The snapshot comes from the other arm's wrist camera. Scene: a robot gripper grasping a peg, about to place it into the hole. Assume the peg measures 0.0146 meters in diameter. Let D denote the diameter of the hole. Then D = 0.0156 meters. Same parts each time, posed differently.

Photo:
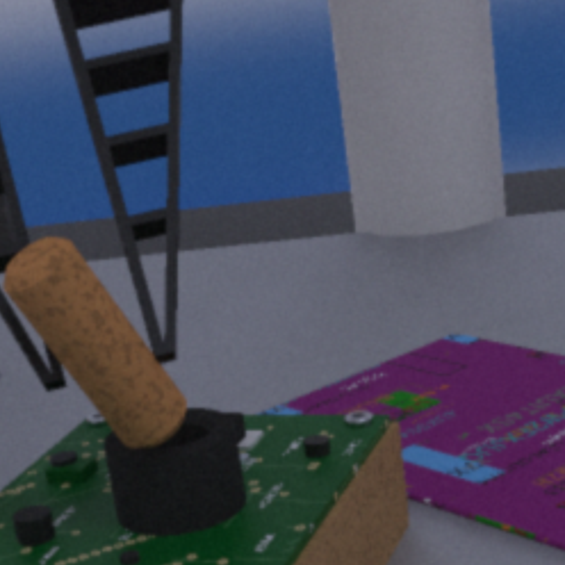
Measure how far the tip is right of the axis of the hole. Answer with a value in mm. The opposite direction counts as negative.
-1.6
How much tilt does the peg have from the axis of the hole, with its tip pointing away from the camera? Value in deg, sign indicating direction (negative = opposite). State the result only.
10
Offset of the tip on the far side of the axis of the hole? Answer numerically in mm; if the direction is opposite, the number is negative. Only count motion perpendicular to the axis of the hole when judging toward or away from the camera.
-10.6
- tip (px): [160, 428]

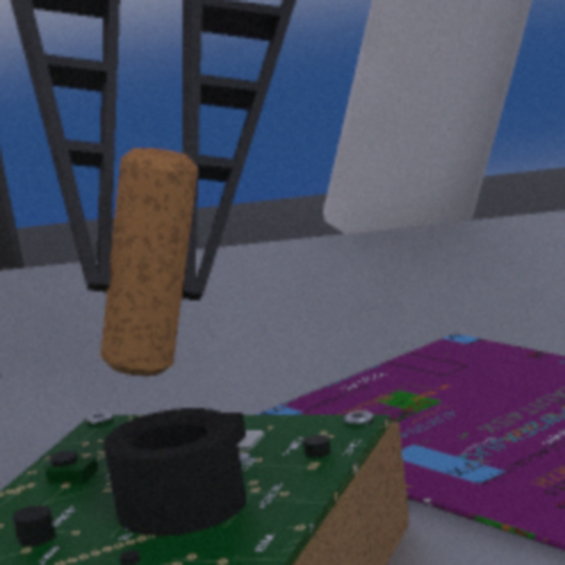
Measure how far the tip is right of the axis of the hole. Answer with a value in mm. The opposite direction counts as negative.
-4.3
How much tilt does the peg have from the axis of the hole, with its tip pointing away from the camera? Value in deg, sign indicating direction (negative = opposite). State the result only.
-1
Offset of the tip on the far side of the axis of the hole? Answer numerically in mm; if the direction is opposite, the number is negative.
4.8
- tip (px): [135, 368]

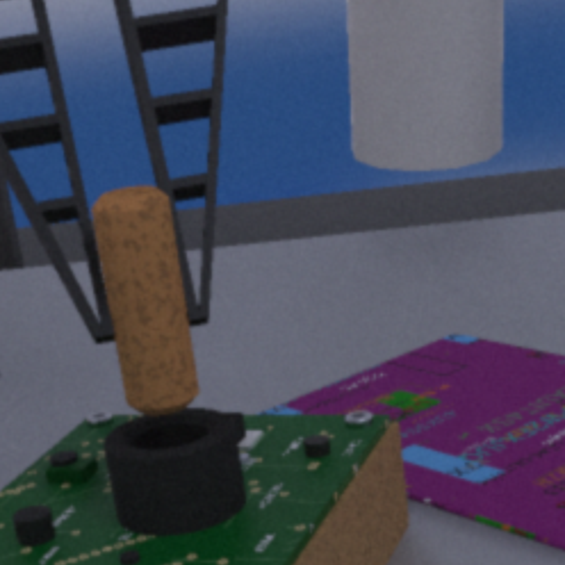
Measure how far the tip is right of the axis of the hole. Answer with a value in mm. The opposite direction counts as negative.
0.0
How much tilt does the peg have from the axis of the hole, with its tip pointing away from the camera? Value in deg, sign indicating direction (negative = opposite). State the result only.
0
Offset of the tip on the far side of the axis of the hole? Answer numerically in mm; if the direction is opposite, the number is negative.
-0.2
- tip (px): [164, 405]

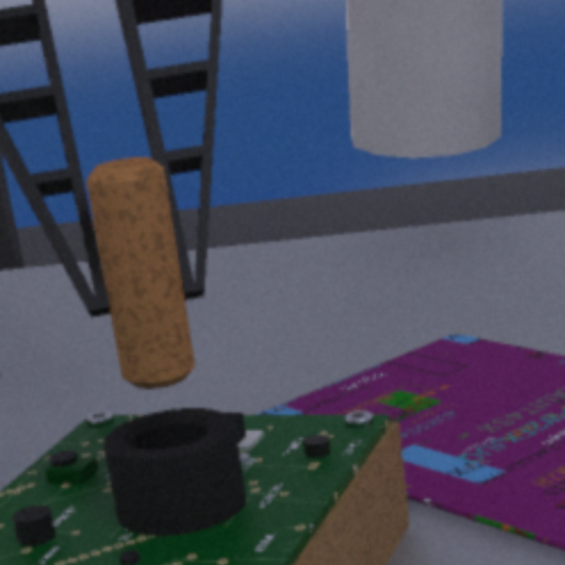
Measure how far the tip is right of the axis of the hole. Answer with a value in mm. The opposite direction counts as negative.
0.0
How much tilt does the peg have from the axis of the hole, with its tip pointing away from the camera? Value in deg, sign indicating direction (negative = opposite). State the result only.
0
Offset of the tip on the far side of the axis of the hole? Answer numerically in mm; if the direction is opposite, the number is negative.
0.0
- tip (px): [160, 379]

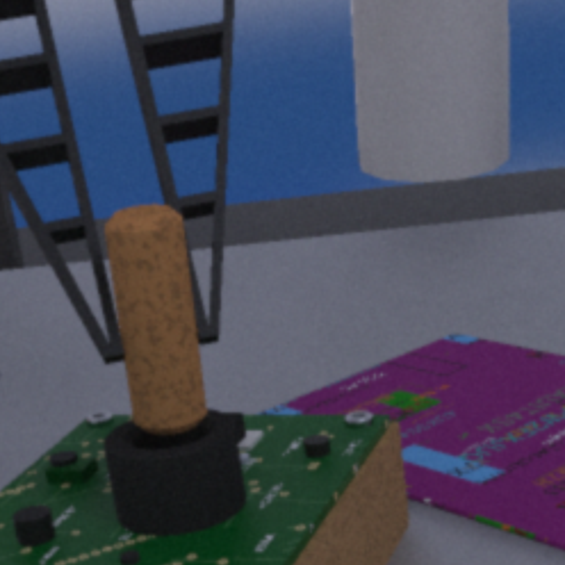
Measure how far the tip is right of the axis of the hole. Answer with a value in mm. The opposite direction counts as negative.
0.7
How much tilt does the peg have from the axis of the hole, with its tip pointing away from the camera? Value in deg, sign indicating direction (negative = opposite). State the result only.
1
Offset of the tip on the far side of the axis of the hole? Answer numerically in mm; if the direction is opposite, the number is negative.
-2.7
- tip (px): [171, 424]

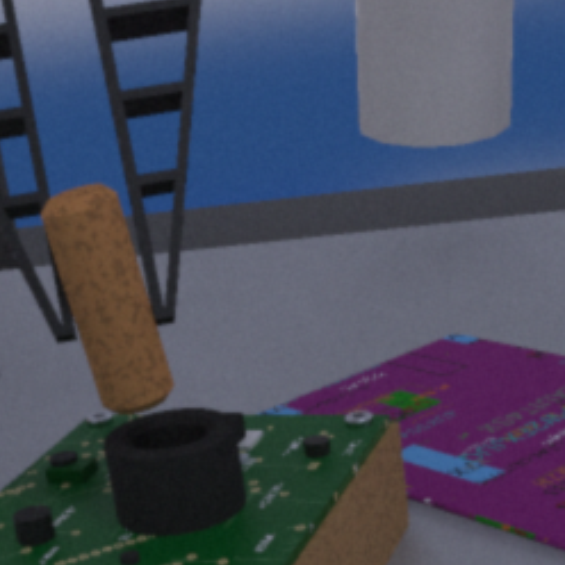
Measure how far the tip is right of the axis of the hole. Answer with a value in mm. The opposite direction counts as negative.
-4.5
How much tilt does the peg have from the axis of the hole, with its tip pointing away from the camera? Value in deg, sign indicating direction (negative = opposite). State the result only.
0
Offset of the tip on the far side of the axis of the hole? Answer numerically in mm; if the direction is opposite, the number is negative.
-2.9
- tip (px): [140, 403]

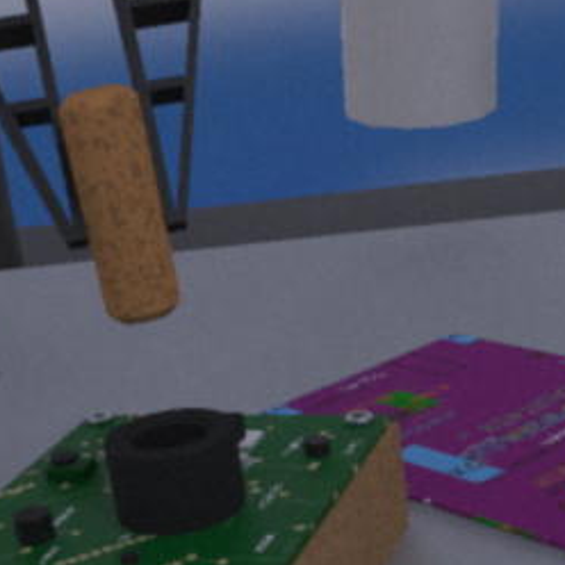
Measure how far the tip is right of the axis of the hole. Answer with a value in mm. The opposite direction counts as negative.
-0.6
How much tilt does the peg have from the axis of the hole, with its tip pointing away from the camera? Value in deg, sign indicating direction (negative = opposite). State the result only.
0
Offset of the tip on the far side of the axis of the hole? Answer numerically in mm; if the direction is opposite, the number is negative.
-1.7
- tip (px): [146, 314]

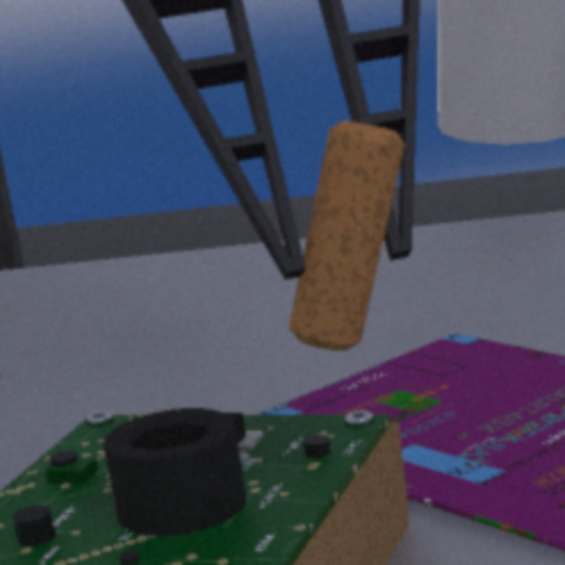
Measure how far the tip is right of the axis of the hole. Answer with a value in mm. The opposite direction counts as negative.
32.7
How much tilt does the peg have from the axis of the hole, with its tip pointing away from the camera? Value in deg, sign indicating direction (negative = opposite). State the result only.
-4
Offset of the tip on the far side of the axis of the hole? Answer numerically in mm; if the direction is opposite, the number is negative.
2.9
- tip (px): [322, 343]
